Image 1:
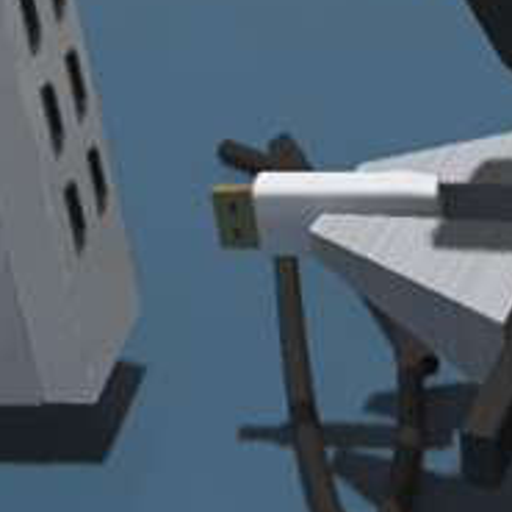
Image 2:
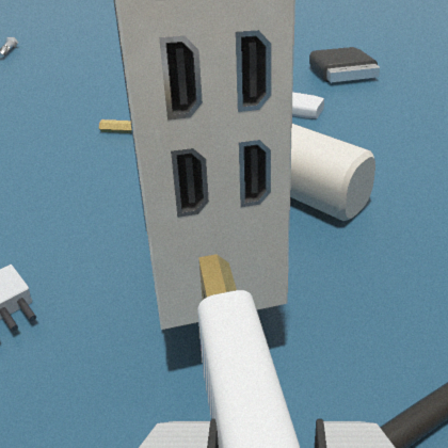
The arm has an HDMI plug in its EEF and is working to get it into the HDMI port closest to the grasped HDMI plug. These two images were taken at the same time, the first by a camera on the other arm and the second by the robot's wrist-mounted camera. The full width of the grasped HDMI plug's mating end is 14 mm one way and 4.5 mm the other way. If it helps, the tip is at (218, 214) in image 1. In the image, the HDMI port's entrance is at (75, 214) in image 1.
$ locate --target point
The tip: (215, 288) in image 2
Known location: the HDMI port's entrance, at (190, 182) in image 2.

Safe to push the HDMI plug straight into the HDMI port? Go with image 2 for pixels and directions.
Yes. It's lined up and straight, so push it straight in.
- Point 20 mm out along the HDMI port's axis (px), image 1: (168, 214)
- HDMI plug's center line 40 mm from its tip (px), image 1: (411, 213)
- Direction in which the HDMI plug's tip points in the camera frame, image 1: [-0.99, 0.03, 0.16]
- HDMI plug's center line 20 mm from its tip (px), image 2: (243, 406)
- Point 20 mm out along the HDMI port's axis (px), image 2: (205, 244)
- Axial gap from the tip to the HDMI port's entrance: 31 mm
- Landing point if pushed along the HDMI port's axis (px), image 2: (190, 182)
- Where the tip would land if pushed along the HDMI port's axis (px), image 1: (75, 214)
